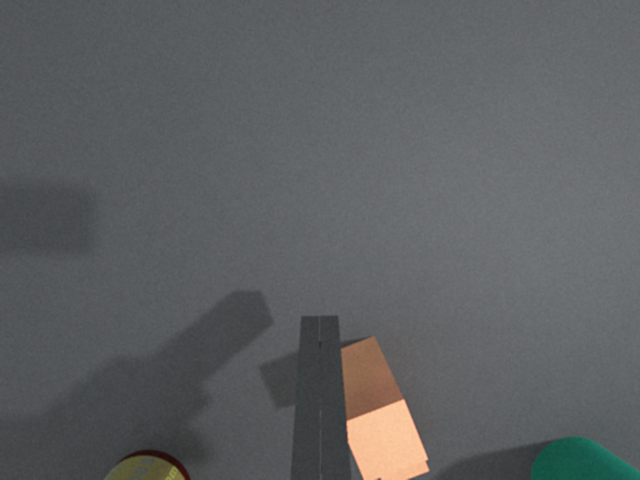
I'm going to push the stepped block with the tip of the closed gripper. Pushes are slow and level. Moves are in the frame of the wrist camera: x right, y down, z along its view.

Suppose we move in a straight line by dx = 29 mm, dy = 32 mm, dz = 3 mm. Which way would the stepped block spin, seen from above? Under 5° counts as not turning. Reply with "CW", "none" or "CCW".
CW

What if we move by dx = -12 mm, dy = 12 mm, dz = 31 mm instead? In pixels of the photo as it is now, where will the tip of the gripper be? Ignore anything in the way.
[297, 336]

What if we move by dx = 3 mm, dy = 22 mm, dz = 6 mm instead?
[326, 376]
